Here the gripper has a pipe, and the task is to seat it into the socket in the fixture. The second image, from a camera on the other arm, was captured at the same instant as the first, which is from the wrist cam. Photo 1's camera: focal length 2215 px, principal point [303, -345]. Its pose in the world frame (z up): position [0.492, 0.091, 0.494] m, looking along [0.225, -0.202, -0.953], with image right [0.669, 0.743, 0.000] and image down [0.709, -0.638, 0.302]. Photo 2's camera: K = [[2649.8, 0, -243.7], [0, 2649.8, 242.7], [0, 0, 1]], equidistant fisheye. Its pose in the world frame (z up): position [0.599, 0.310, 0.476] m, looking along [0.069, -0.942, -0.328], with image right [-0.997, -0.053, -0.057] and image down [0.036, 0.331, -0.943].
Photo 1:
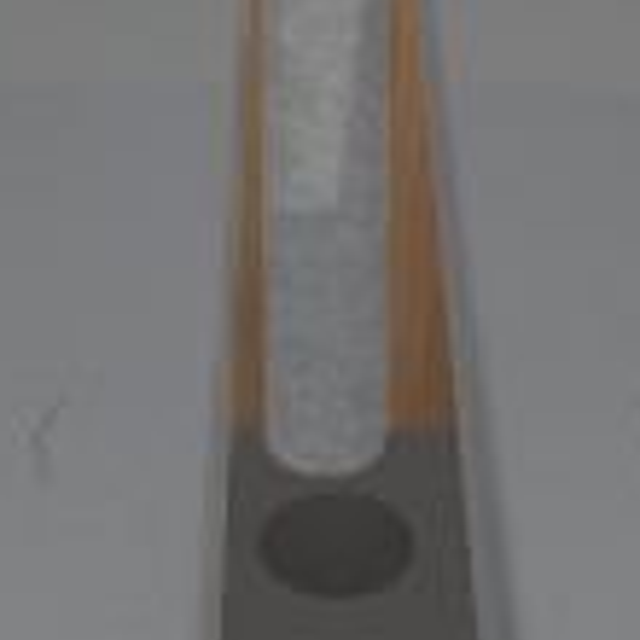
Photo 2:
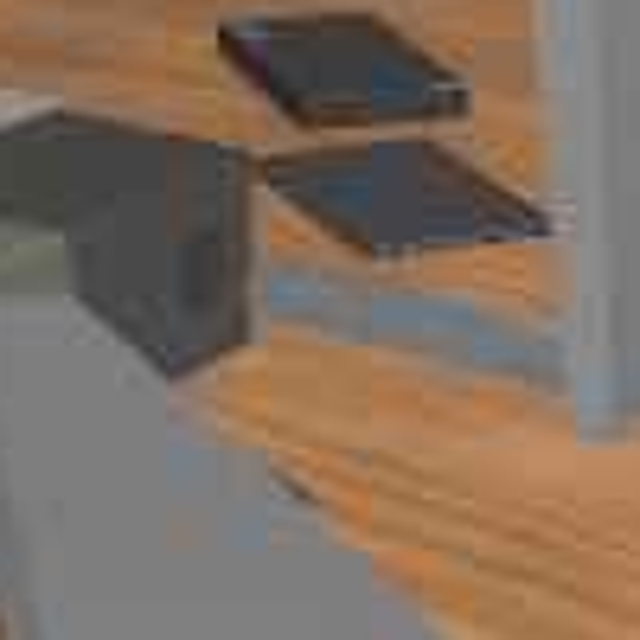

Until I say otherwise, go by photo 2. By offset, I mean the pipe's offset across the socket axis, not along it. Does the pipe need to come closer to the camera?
Yes.
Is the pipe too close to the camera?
No.
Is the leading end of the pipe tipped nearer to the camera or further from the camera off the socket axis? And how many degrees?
0°
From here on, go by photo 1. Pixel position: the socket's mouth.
[336, 543]
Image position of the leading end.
[324, 435]
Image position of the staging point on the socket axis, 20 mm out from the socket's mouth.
[337, 281]
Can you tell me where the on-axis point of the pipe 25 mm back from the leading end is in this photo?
[326, 93]
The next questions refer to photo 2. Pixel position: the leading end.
[267, 283]
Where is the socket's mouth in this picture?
[203, 269]
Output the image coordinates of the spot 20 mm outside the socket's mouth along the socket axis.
[349, 305]
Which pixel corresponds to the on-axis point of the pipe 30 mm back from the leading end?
[495, 340]
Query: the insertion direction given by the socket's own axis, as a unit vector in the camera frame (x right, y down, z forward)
[-0.71, -0.19, 0.68]
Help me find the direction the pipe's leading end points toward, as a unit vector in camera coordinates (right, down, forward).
[-0.71, -0.19, 0.68]
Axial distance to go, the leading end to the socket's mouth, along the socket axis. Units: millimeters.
8.4 mm
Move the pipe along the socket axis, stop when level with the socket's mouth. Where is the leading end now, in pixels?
[207, 268]
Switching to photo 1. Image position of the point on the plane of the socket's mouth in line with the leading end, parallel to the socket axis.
[324, 542]
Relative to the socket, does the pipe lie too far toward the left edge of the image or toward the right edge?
It lies too far toward the left edge.
